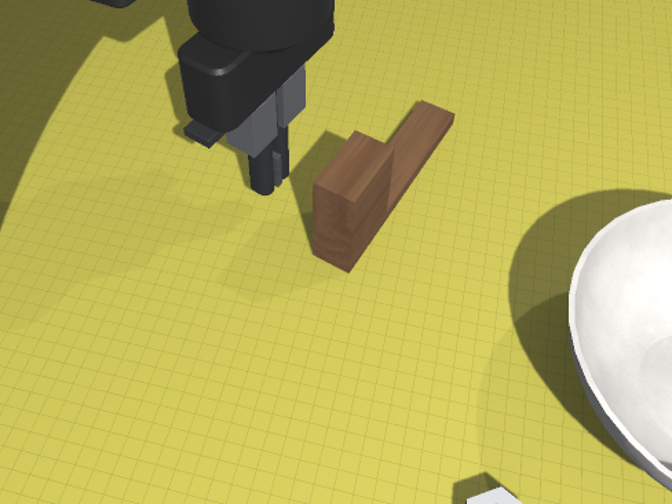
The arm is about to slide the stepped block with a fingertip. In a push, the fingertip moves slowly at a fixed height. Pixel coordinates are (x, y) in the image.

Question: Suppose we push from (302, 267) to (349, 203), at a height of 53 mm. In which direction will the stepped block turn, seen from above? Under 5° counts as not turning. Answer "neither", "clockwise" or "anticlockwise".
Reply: neither
